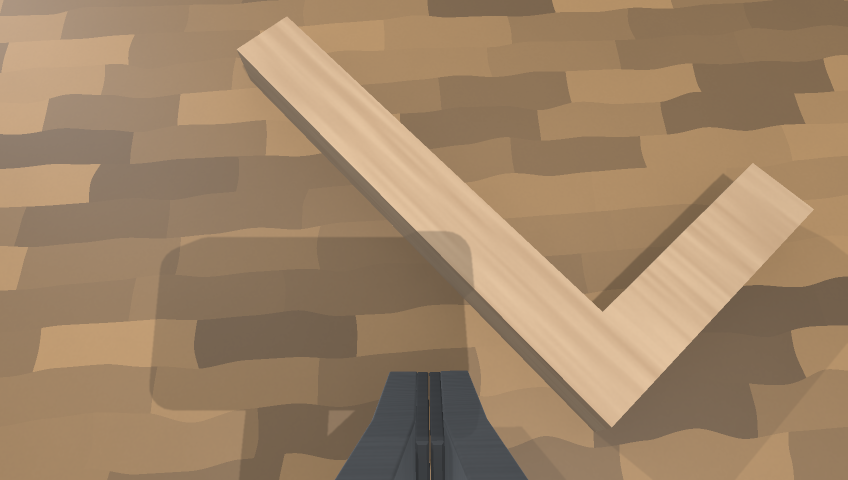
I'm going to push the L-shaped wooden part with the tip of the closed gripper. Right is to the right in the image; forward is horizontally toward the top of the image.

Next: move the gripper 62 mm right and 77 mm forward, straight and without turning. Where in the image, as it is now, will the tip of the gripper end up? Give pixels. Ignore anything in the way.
(650, 112)

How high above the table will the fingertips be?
5 mm

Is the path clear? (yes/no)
no

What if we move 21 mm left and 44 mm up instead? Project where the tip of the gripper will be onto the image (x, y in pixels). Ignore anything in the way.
(295, 361)
